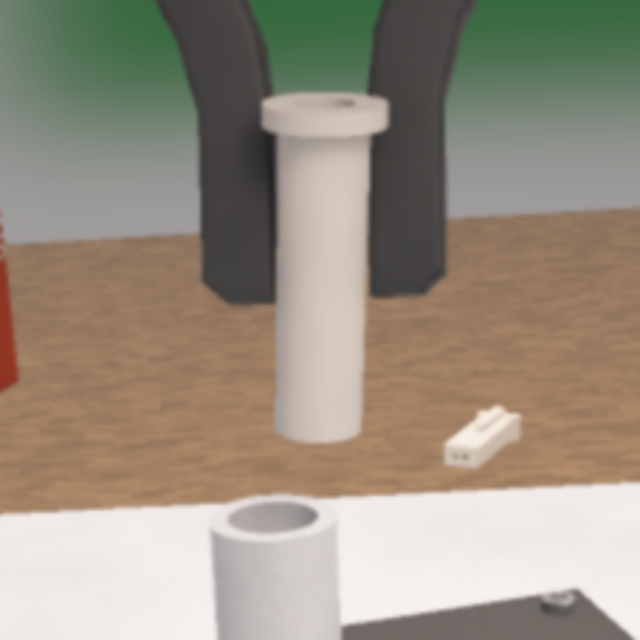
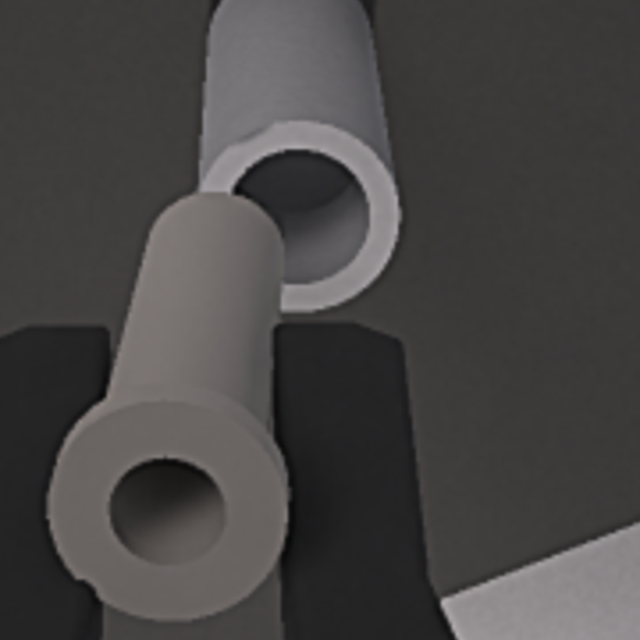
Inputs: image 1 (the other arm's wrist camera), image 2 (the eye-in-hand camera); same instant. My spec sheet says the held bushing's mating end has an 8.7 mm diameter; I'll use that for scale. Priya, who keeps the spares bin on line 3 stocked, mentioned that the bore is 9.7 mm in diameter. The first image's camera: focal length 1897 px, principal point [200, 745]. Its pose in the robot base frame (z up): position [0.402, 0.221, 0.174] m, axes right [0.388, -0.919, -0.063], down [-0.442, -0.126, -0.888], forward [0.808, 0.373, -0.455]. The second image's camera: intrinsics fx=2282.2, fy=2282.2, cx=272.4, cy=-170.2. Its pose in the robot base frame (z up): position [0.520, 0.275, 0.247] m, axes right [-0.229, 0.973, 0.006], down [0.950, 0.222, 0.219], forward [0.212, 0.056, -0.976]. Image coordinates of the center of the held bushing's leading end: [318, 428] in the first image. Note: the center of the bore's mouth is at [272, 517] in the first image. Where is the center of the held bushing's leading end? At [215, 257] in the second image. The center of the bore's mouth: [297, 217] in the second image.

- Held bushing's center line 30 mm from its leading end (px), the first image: [324, 121]
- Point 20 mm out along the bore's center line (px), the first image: [263, 329]
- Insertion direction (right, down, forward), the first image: [0.06, 0.89, 0.46]
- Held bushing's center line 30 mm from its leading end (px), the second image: [170, 494]
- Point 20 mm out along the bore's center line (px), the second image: [303, 349]
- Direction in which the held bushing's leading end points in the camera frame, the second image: [0.05, -0.21, 0.98]
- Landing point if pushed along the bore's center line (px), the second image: [218, 196]
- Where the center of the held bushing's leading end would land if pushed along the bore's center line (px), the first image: [321, 522]
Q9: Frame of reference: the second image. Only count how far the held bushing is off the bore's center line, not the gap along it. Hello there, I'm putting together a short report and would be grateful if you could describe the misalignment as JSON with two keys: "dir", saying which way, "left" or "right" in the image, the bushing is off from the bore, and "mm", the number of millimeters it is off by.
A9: {"dir": "left", "mm": 5.3}
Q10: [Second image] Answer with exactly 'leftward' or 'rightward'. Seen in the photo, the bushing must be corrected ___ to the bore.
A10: rightward
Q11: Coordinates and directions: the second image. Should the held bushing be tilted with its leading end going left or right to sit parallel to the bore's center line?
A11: Left
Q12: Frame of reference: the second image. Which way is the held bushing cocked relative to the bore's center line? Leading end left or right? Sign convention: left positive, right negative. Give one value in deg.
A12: -3.2
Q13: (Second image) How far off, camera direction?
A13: 1.5 mm too close to the camera.
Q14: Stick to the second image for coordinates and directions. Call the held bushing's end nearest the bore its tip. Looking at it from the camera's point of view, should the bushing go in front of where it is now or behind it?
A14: behind
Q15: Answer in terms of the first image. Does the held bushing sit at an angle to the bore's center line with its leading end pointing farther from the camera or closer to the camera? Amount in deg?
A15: Farther, 1.0°
